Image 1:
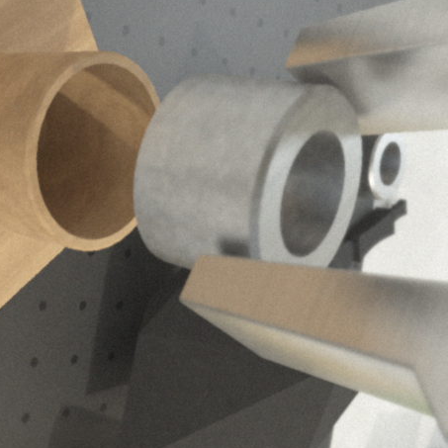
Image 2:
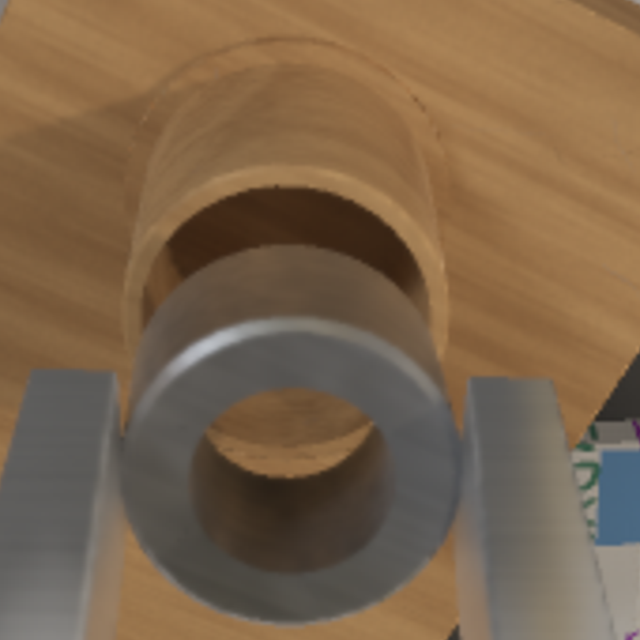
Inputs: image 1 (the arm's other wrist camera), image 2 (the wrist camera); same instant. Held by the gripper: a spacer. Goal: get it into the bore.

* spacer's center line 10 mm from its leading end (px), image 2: [290, 447]
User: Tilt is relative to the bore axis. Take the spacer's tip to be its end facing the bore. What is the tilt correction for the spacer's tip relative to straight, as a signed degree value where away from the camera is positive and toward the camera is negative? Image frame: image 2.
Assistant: -5°
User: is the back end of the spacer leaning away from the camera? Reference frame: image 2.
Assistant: no
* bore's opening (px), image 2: [286, 322]
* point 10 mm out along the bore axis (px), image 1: [157, 159]
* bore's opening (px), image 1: [102, 152]
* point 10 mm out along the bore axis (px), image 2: [285, 376]
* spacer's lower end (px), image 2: [287, 393]
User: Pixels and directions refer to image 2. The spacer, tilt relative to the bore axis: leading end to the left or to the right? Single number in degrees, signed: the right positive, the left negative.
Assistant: -2
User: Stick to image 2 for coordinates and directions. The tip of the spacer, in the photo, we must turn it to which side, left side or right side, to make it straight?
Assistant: right
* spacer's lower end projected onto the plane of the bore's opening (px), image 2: [288, 308]
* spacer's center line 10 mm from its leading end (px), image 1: [265, 184]
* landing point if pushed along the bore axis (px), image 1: [106, 158]
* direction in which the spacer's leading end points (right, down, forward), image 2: [-0.05, -0.47, 0.88]
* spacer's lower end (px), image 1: [194, 169]
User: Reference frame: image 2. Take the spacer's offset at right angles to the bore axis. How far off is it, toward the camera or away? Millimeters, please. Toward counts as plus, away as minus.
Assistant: +1.3 mm
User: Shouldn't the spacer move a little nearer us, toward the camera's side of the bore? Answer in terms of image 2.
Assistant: No
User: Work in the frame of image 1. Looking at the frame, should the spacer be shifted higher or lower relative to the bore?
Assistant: Higher
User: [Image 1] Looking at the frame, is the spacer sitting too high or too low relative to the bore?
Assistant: Too low
